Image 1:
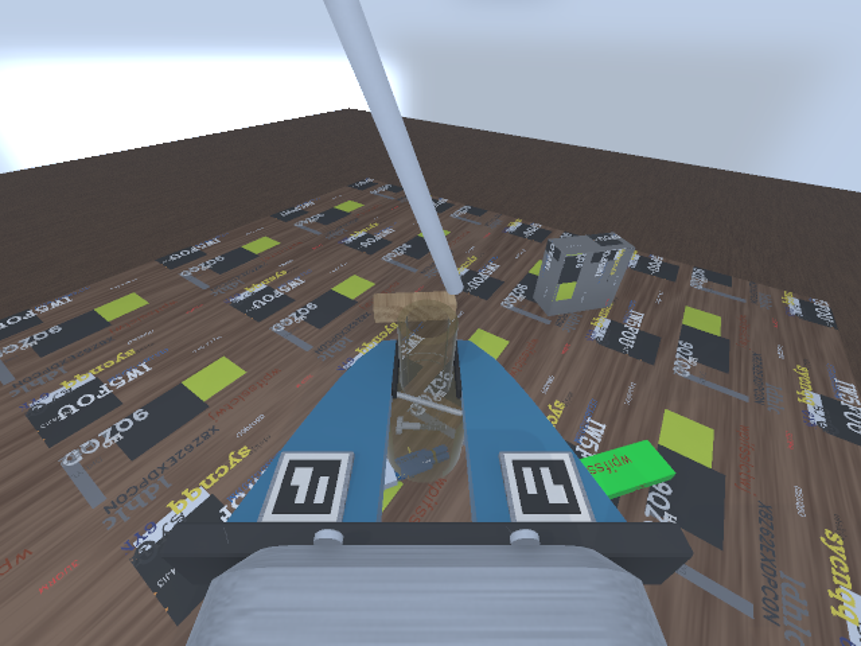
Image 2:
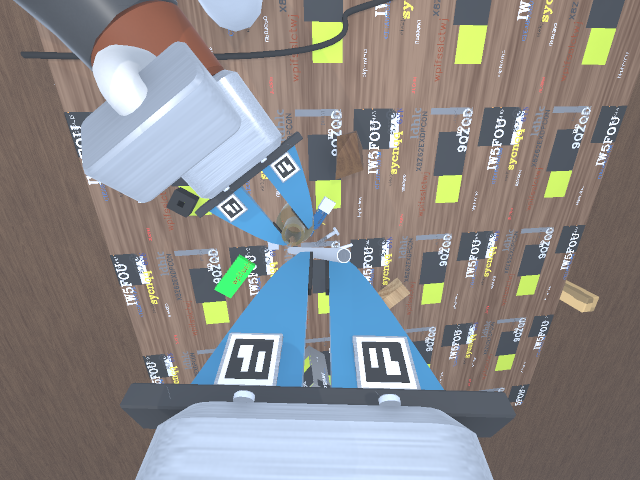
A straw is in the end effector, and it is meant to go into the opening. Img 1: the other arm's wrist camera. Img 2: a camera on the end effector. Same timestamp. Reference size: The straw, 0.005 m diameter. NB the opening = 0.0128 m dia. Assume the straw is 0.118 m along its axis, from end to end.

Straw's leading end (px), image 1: (455, 288)
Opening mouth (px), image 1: (427, 320)
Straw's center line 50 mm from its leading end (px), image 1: (388, 118)
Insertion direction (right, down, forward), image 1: [-0.02, 0.68, 0.73]
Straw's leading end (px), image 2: (290, 250)
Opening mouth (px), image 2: (293, 234)
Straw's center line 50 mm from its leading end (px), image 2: (303, 251)
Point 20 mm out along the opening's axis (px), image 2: (291, 241)
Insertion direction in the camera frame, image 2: [-0.04, -0.24, 0.97]
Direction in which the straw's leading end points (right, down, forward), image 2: [-0.25, 0.04, 0.97]
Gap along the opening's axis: 6.1 mm
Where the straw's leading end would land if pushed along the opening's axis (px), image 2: (290, 248)
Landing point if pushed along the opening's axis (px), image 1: (453, 303)
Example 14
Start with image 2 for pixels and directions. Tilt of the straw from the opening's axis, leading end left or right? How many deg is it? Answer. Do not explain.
Left, 8.6°
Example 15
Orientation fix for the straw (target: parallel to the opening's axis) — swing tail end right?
No
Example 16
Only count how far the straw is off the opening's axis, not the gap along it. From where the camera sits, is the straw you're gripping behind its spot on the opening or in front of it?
Behind
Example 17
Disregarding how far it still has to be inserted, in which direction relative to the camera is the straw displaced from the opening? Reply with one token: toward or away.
away
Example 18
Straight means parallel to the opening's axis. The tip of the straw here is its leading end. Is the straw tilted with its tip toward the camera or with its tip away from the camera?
It's tilted 18.4° with its tip away from the camera.
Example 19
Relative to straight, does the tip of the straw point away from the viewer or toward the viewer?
away
